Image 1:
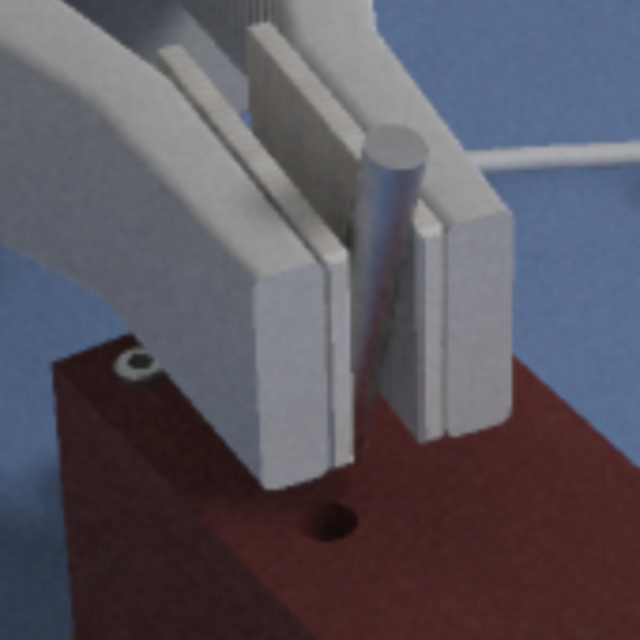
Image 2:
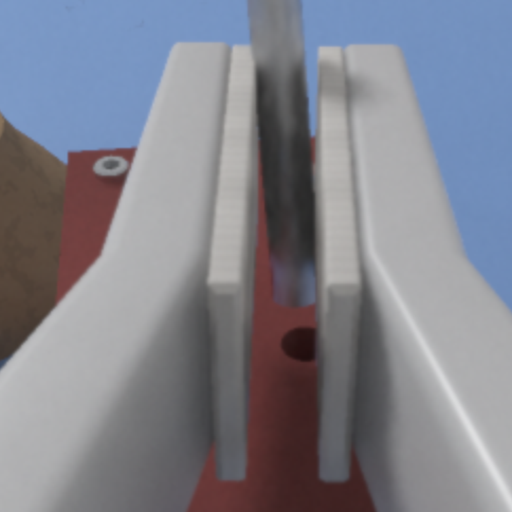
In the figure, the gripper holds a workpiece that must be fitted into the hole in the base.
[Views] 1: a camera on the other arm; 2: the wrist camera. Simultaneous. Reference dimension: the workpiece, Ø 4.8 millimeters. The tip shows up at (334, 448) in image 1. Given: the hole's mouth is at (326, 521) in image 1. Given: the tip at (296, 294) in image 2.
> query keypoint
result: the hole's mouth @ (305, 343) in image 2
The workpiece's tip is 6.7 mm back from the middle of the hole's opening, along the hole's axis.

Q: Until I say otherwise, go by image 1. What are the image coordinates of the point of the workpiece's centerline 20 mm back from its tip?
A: (372, 262)

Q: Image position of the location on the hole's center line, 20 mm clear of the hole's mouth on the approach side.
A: (323, 316)

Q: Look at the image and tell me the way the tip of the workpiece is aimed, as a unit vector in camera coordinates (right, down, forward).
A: [-0.15, 0.58, 0.81]

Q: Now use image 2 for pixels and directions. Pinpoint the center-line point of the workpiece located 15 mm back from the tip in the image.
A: (285, 150)

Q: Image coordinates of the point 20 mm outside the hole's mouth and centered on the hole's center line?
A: (309, 179)

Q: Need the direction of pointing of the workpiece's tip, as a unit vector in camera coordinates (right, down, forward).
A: [0.06, 0.93, 0.36]

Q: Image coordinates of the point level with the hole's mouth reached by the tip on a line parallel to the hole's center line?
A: (295, 346)

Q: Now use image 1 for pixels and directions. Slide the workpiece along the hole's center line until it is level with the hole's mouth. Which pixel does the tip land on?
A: (335, 515)

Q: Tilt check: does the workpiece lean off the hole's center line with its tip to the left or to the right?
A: Left

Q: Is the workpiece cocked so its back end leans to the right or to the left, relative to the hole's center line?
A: Right

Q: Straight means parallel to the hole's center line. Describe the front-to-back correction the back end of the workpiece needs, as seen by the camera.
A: Leaning away from the camera

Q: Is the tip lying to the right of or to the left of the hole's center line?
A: Right

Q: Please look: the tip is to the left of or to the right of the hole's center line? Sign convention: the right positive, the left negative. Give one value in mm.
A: +0.7

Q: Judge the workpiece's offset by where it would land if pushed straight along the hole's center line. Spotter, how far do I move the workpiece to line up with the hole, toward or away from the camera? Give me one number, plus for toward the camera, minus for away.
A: +0.7 mm

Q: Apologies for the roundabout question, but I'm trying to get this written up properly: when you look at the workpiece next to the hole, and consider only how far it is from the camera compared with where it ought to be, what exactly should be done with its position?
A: Move it closer to the camera

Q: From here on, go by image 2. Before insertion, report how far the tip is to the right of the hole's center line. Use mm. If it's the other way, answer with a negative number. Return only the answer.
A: -0.9

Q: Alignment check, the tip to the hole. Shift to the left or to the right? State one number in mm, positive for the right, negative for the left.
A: +0.9

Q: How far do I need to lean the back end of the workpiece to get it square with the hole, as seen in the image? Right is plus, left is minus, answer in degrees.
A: 4.9°
